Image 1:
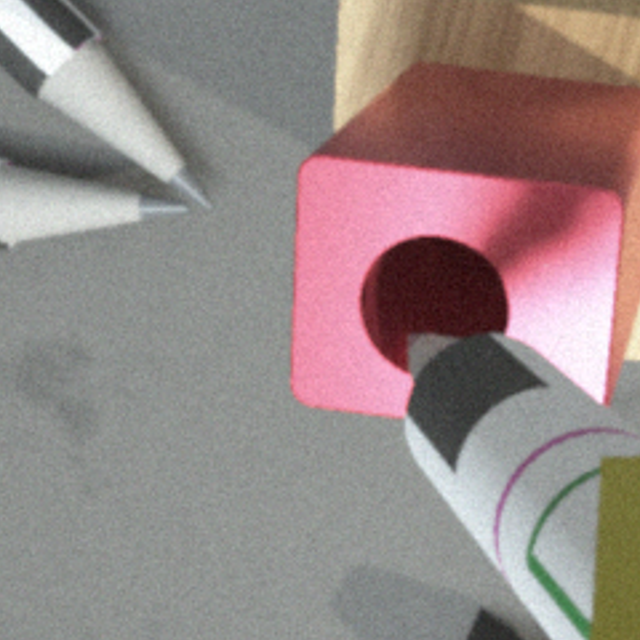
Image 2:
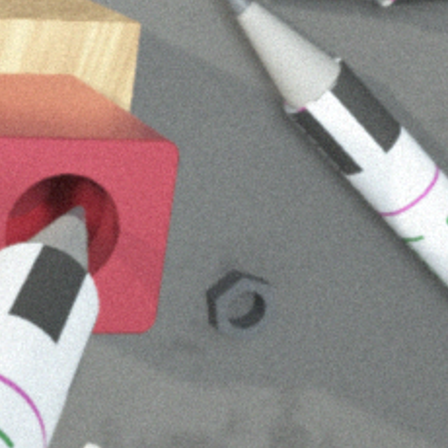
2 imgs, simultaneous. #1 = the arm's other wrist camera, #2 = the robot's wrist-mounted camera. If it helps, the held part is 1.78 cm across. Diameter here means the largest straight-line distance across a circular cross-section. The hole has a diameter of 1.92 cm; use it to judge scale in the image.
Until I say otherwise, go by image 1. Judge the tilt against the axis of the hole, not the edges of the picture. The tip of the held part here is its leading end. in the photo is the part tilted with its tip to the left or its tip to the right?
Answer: left
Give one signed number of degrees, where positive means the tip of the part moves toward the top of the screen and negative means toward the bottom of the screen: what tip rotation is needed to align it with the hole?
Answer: 5
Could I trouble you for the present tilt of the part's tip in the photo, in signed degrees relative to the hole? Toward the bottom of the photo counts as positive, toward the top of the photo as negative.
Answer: +5°
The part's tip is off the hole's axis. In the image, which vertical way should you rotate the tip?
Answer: Up
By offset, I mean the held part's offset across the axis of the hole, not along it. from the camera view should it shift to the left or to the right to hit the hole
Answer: to the right
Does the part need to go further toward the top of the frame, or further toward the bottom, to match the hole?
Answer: Further toward the top
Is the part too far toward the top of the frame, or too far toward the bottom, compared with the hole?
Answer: Too far toward the bottom
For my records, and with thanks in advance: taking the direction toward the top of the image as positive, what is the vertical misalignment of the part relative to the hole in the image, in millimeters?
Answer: -4 mm
